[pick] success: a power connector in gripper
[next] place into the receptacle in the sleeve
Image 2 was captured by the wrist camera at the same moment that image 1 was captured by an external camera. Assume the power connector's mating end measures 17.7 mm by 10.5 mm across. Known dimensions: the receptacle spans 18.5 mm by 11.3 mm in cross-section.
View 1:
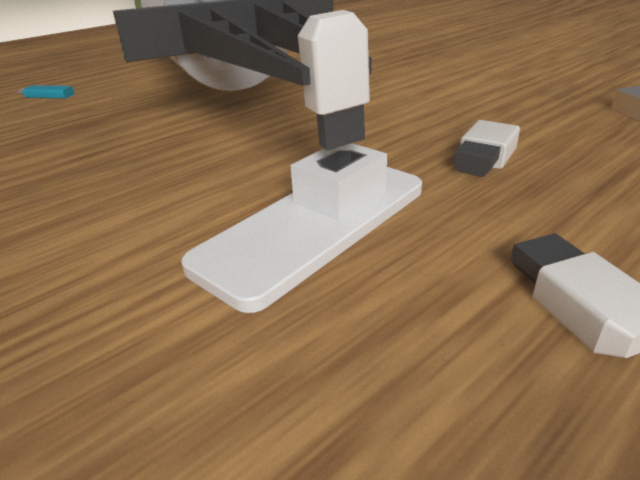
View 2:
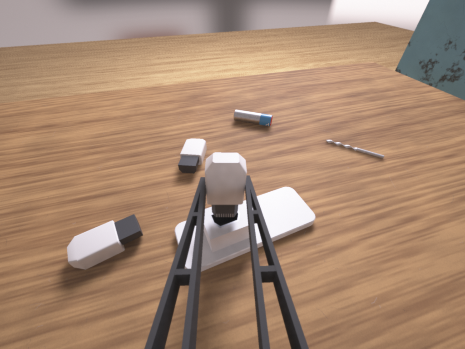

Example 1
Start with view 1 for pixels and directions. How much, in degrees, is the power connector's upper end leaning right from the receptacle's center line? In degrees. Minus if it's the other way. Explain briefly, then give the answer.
Lower end at (339, 141)
30 mm back along its center line: (334, 65)
If it were straight, that would be at (338, 65)
The difference has a component of 3.3 px left
At about 2.69 px/mm, that's 3.3 / 2.69 = 1.2 mm
Its upper end leans asin(1.2 / 30) = 2° that way, so its lower end points right
Answer: -2
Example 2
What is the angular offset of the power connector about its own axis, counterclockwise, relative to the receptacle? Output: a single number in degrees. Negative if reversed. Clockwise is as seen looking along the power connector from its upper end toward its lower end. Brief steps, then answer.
Across its lower end, its midline runs from (320, 146) to (358, 135)
Matched to the receptacle, that would run from (325, 148) to (353, 133)
So it's rolled about 22° clockwise
Answer: -22
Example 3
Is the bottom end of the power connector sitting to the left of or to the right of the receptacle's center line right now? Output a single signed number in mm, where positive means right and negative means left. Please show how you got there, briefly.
Lower end at (339, 141), receptacle at (339, 159)
Gap along the axis ≈ 7.8 mm
Pushed straight in, it lands at (340, 158)
Its miss has a component of 0.6 px right
Scale that way ≈ 2.41 px/mm
Offset = 0.6 / 2.41 = 0.2 mm
Answer: 0.2
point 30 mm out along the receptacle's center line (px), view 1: (337, 86)
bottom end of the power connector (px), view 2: (224, 210)
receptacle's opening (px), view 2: (225, 216)
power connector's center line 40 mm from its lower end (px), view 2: (225, 167)
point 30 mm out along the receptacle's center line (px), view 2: (224, 188)
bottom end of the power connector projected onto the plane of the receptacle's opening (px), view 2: (225, 217)
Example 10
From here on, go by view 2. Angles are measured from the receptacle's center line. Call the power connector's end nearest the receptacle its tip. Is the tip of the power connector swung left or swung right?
It's swung left.
